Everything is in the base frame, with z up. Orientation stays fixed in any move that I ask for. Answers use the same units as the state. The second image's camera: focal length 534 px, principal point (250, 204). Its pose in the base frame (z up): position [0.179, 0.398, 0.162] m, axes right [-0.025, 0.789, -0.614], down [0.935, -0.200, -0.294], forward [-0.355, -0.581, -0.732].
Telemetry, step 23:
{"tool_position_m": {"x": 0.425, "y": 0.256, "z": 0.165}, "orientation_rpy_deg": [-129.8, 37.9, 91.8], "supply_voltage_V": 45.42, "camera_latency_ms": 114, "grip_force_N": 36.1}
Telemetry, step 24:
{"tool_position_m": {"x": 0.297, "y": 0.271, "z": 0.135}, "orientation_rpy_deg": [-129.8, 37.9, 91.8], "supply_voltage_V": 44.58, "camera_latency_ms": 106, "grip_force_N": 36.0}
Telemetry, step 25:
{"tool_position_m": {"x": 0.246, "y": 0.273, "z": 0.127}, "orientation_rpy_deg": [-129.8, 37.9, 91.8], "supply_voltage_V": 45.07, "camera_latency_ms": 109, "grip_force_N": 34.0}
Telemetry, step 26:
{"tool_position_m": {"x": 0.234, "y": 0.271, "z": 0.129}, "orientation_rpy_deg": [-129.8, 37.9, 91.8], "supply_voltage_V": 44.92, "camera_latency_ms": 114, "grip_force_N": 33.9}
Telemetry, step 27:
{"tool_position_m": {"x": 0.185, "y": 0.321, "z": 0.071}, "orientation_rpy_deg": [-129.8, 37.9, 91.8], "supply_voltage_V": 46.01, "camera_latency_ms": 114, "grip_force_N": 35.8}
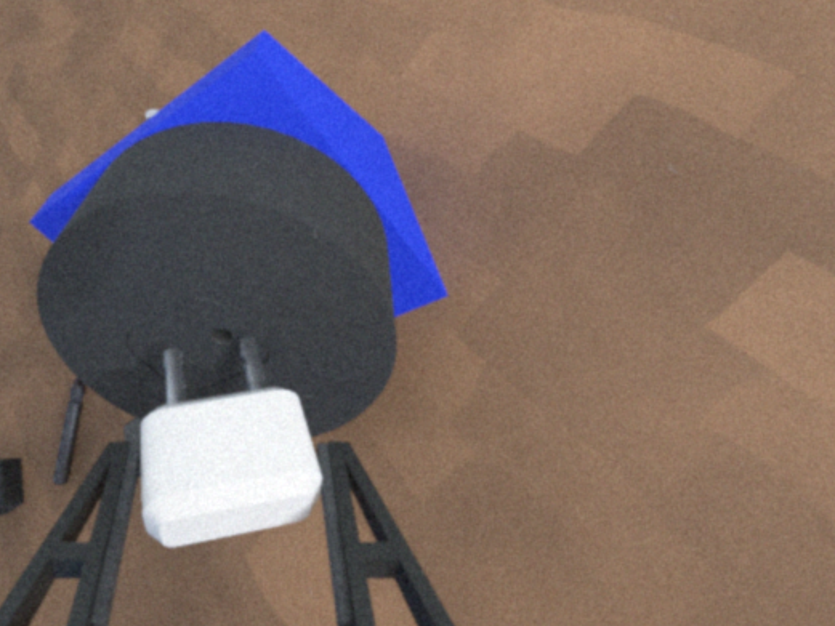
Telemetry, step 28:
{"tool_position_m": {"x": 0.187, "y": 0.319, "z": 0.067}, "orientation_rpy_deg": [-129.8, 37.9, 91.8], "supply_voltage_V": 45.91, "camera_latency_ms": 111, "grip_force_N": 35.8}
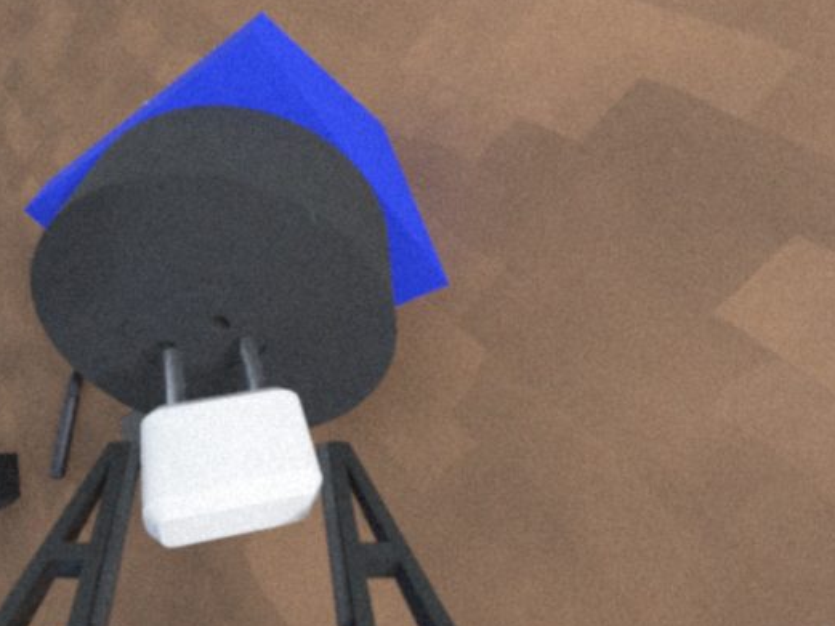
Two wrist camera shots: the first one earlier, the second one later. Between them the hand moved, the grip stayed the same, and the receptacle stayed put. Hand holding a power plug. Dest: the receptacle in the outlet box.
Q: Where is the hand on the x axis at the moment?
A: 0.187 m

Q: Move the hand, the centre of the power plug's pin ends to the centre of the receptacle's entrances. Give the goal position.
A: {"x": 0.184, "y": 0.313, "z": 0.067}

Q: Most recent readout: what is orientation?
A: [-129.8, 37.9, 91.8]
